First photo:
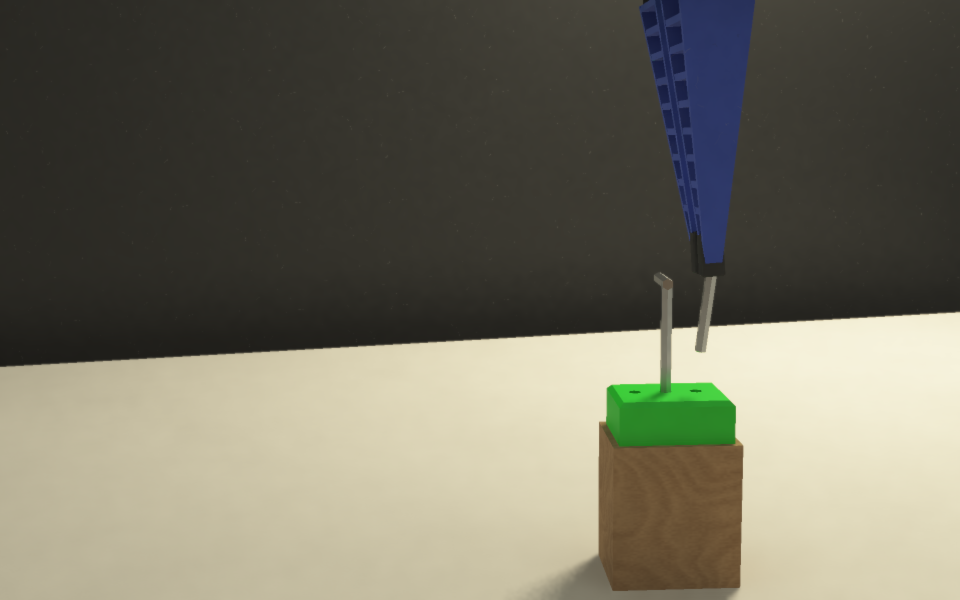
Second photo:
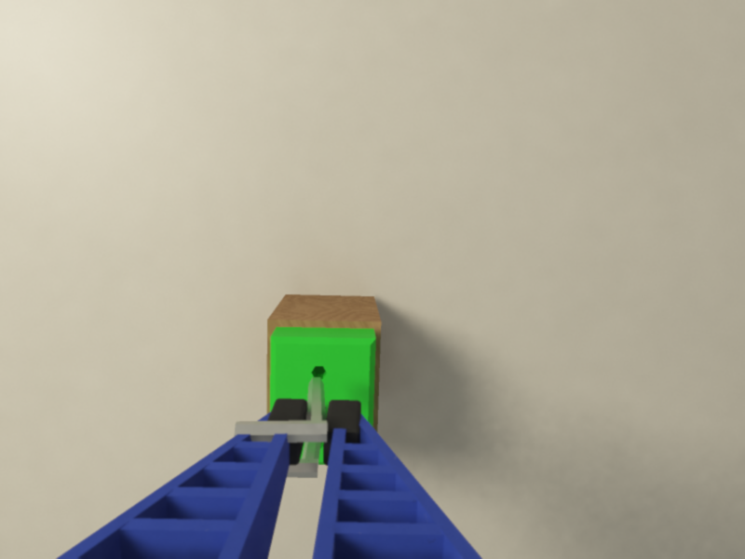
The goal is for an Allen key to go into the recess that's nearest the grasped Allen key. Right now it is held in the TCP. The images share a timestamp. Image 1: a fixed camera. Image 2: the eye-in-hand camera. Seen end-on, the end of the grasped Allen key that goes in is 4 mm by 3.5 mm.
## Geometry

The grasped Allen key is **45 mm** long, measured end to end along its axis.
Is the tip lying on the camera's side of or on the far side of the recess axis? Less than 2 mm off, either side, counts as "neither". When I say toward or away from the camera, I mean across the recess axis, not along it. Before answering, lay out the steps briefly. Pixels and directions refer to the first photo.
The first photo: tip at x=700, y=351, recess at x=695, y=390
The second photo: tip at x=316, y=383, recess at x=318, y=372
Let g be the gap along the axis, d the offset away from the first photo's camera, and s the offset to the right in the first photo
s ≈ 1.2 mm
In the first photo it looks 13.7 mm out along the axis: 0.97 g + 0.23 d = 13.7
In the second photo it looks -0.2 mm across the axis (right is positive): -1.0 d + 0.06 s = -0.2
Solving: g = 14.1 mm, d = 0.3 mm
=> neither
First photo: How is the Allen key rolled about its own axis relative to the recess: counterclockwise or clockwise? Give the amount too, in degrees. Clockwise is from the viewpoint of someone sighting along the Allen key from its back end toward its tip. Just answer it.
0 degrees
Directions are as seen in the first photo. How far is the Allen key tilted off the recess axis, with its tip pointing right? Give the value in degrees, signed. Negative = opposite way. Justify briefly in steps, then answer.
Tip at x=700, y=351
20 mm back along its center line: x=708, y=295
If it were straight, that would be at x=701, y=294
The difference has a component of 6.9 px right
At about 2.95 px/mm, that's 6.9 / 2.95 = 2.3 mm
Its back end leans asin(2.3 / 20) = 7° that way, so its tip points left
=> -7
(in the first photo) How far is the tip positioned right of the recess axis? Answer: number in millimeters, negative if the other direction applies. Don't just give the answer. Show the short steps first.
Tip at x=700, y=351, recess at x=695, y=390
Gap along the axis ≈ 14.0 mm
Pushed straight in, it lands at x=699, y=390
Its miss has a component of 3.6 px right
Scale that way ≈ 2.91 px/mm
Offset = 3.6 / 2.91 = 1.2 mm
=> 1.2
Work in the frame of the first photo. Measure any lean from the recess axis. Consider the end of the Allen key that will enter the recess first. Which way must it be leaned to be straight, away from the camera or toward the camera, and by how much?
Toward the camera, 2°
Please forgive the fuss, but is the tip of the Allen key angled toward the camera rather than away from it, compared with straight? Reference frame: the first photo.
No
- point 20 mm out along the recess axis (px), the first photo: x=696, y=334
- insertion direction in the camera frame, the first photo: [0.01, 0.99, 0.16]
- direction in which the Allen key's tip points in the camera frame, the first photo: [-0.10, 0.97, 0.21]
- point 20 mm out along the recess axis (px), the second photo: x=314, y=395
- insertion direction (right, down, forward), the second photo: [-0.06, -0.13, 0.99]
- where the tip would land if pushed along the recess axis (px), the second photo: x=319, y=368
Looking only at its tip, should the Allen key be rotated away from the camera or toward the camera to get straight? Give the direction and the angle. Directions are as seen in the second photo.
Toward the camera, 7°
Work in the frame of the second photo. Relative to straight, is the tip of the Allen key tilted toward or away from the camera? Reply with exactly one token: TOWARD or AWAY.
AWAY
